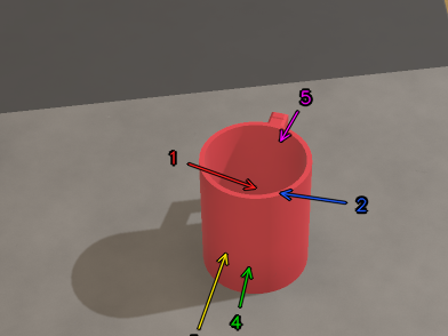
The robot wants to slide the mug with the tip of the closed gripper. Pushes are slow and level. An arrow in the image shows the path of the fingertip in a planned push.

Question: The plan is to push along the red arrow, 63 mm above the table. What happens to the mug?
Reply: It slides, and turns counterclockwise by about 25° (seen from above).
